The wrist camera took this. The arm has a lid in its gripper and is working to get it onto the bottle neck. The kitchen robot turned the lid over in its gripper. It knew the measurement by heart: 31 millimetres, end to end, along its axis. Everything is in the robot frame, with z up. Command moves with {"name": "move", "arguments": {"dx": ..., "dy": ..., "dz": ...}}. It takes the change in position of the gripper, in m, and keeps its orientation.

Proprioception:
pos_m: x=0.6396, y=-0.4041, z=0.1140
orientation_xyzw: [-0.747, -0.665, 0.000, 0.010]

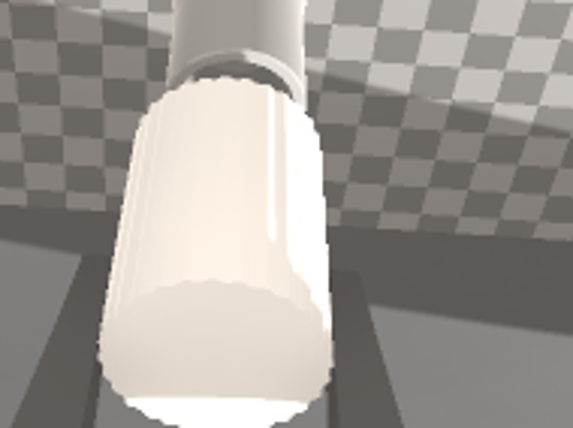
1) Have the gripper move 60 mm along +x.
{"name": "move", "arguments": {"dx": 0.0600, "dy": 0.0000, "dz": 0.0000}}

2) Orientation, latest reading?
[-0.747, -0.665, 0.000, 0.010]
